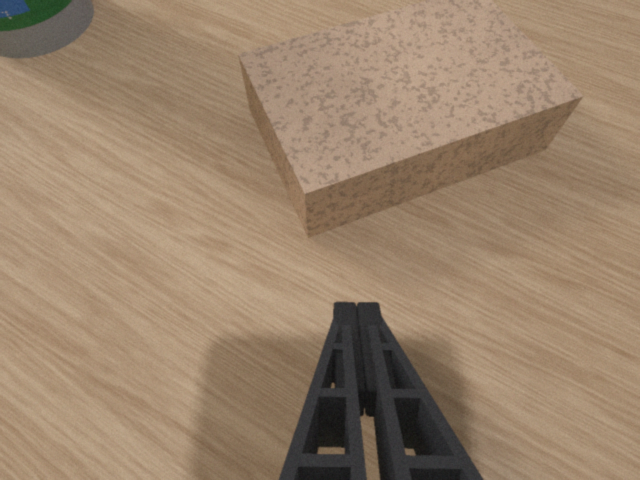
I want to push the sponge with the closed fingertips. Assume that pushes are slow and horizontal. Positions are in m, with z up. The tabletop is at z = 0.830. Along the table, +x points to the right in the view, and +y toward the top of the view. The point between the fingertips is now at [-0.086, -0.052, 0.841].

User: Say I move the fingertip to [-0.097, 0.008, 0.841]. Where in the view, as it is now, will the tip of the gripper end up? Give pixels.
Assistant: [320, 165]

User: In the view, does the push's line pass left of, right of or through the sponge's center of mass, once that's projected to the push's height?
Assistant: Left of it

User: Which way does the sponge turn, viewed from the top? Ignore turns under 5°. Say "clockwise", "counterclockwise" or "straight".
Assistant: clockwise
